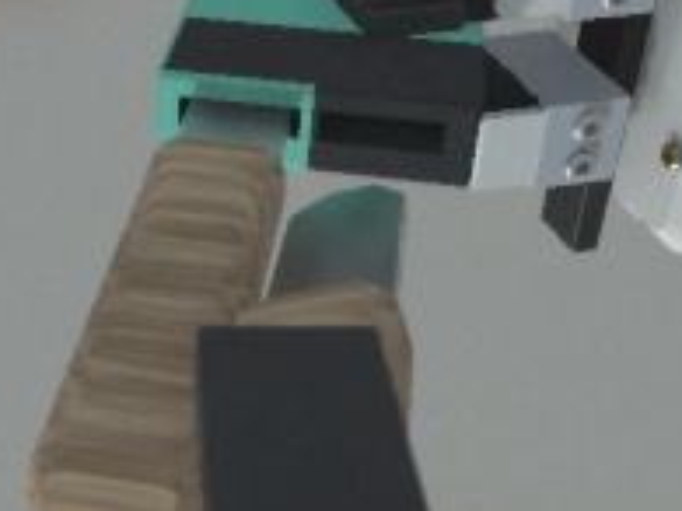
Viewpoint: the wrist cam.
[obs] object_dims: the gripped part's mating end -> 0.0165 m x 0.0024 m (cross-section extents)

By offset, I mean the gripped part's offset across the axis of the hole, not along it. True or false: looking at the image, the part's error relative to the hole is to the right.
False

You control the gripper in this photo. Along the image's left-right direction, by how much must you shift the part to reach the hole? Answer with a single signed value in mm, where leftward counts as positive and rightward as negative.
-2.9 mm

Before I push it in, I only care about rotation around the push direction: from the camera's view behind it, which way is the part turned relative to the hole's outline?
Counterclockwise

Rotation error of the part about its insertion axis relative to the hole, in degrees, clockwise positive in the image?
-20

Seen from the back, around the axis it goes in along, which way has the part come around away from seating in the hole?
Counterclockwise

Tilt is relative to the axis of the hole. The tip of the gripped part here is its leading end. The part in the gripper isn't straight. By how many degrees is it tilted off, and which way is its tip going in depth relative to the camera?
10°, tip away from the camera

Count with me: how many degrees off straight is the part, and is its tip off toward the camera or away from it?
10 degrees, away from the camera.
